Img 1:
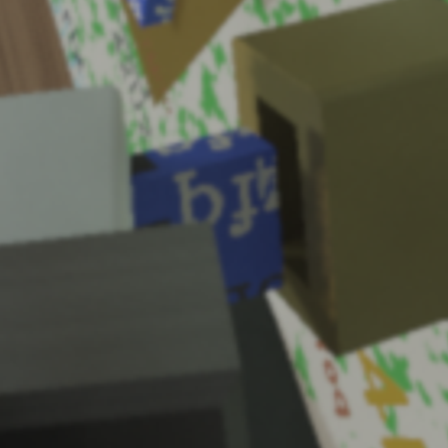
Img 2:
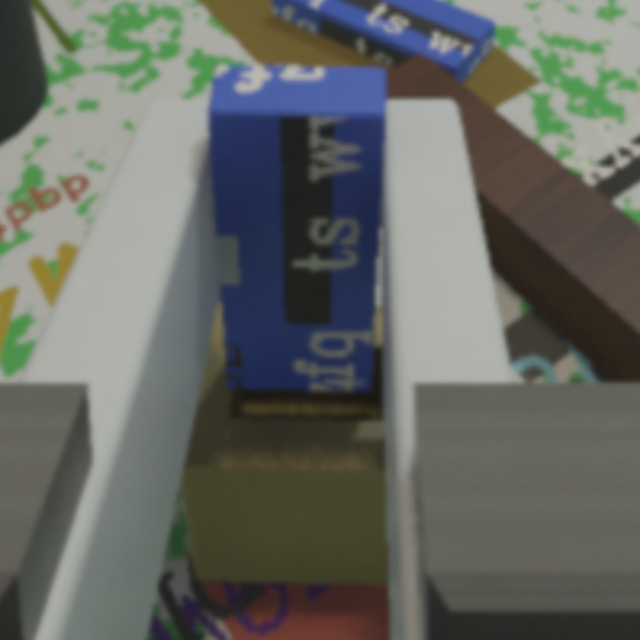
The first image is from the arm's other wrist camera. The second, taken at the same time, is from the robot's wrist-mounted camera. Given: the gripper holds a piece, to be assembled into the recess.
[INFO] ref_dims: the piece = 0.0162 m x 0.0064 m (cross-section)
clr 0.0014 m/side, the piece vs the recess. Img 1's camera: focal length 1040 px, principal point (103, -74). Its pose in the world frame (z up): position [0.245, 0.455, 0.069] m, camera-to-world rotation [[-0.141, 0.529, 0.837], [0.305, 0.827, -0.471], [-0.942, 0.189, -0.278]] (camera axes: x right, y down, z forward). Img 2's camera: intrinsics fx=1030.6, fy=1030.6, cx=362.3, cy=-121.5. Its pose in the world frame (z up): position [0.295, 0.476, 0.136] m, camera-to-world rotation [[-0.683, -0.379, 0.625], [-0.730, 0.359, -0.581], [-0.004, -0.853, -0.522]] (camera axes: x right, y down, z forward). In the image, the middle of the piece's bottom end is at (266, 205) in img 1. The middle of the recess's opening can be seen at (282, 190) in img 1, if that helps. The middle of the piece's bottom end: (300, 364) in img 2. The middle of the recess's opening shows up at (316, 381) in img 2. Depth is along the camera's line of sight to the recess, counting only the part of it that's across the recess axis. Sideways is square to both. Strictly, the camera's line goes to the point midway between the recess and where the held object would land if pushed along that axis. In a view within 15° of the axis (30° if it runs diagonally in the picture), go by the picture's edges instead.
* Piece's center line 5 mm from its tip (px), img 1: (224, 216)
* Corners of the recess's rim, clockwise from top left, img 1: (255, 93), (296, 125), (309, 290), (269, 247)
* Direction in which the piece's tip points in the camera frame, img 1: [0.94, -0.16, 0.30]
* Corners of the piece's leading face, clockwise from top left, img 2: (233, 338), (370, 340), (371, 392), (227, 390)
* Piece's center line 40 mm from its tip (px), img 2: (298, 115)
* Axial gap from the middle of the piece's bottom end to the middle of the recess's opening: 2 mm
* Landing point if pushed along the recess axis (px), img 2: (301, 372)
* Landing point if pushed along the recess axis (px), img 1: (279, 201)

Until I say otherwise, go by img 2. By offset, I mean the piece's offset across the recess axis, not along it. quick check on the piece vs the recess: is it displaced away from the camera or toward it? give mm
away from the camera, 1 mm

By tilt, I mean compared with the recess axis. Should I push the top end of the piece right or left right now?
Left

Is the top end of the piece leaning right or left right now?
Right

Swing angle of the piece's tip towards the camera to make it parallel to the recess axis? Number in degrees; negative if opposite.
+1

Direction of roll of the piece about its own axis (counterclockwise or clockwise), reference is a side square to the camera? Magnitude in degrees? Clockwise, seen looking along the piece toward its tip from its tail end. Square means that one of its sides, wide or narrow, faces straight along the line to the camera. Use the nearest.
Clockwise, 3°

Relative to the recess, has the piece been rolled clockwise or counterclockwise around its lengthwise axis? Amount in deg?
Counterclockwise, 1°
